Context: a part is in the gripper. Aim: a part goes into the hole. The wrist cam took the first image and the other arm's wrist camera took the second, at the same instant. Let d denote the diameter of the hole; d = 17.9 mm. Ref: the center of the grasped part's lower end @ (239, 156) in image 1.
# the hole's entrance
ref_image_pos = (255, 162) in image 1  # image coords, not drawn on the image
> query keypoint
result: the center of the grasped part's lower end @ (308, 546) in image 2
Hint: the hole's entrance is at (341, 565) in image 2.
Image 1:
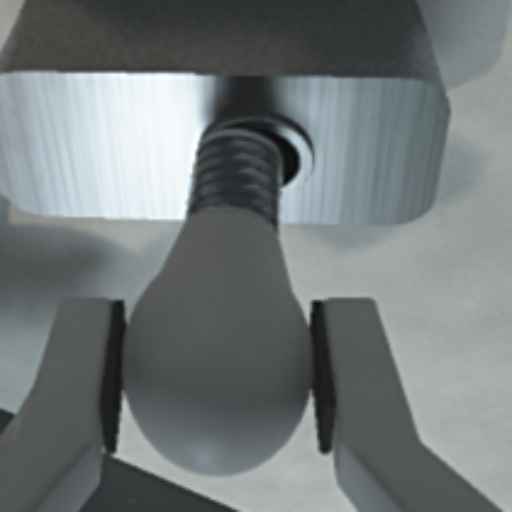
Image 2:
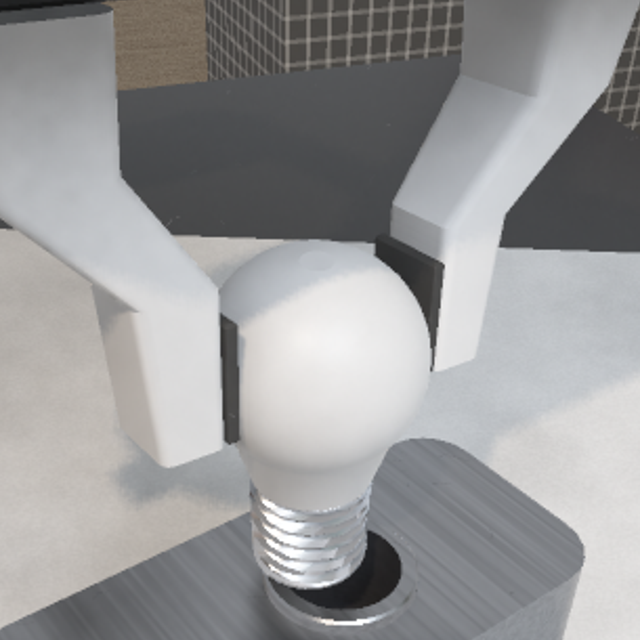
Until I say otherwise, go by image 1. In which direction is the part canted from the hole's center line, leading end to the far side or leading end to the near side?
near side
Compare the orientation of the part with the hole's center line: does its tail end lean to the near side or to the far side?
far side
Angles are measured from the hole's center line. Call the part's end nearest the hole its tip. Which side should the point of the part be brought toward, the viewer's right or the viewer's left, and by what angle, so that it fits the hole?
The viewer's left, 4°
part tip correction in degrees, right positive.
-4
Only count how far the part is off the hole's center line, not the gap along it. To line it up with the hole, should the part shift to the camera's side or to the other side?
the other side
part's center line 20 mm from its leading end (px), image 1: (228, 257)
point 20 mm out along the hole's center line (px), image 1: (254, 256)
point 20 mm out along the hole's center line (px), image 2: (347, 458)
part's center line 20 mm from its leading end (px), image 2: (311, 448)
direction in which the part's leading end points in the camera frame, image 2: [-0.02, 0.70, 0.71]
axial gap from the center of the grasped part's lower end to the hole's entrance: 2.2 mm
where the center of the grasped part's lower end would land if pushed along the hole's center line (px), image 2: (308, 558)
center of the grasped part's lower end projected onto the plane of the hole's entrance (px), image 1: (239, 146)
